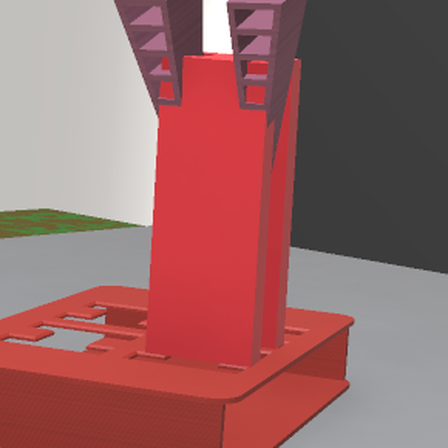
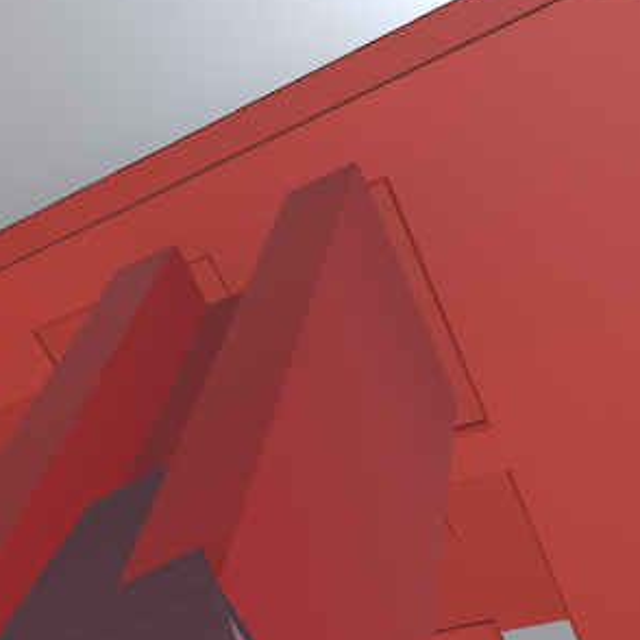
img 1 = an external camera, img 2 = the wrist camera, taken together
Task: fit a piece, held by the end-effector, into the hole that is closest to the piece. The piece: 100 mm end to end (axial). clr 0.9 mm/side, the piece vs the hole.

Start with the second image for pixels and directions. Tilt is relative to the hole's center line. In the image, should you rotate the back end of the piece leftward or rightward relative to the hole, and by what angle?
Leftward, 2°

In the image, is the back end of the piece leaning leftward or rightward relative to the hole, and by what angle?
Rightward, 2°

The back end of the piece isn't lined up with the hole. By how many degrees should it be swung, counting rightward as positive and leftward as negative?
-2°

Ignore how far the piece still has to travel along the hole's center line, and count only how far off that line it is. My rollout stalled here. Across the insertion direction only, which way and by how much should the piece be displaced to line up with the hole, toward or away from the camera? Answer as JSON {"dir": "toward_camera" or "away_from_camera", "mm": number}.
{"dir": "away_from_camera", "mm": 3.8}

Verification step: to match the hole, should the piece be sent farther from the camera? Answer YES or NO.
YES

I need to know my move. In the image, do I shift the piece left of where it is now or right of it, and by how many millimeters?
Right of it, 4.5 mm

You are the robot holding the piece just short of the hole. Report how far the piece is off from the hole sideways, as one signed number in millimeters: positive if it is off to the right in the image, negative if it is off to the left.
-4.5 mm

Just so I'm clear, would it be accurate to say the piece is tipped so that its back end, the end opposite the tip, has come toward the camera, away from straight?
Yes

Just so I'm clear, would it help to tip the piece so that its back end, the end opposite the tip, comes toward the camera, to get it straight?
No

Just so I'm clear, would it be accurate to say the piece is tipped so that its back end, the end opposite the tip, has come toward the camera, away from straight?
Yes
